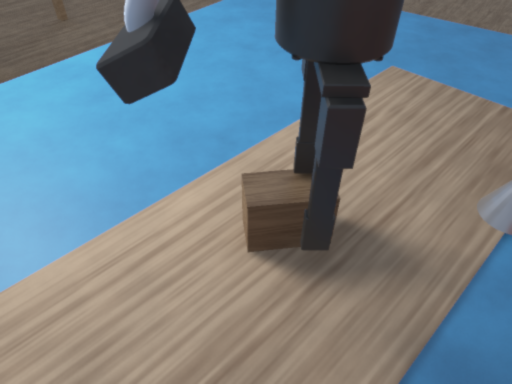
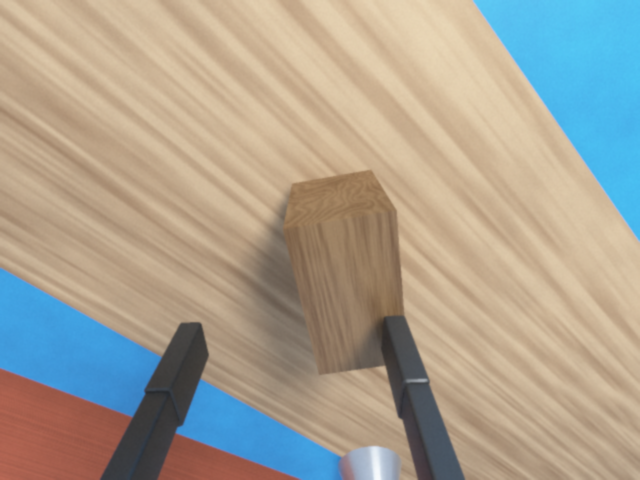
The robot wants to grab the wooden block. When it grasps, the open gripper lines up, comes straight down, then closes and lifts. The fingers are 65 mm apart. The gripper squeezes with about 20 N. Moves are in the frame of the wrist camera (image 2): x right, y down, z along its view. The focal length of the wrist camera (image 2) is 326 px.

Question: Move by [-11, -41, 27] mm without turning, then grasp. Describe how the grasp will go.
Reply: A finger hits the wooden block on the way in.

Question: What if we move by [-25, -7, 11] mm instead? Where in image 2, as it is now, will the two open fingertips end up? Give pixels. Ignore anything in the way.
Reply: [153, 313] and [314, 308]

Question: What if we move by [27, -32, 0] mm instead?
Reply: [278, 252] and [454, 247]

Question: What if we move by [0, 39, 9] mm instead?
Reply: [213, 432] and [377, 426]

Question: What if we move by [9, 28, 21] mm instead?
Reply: [242, 388] and [392, 383]

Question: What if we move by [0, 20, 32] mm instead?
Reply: [230, 362] and [369, 357]

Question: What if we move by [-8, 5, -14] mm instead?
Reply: [165, 369] and [366, 362]

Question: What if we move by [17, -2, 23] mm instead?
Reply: [264, 319] and [411, 314]
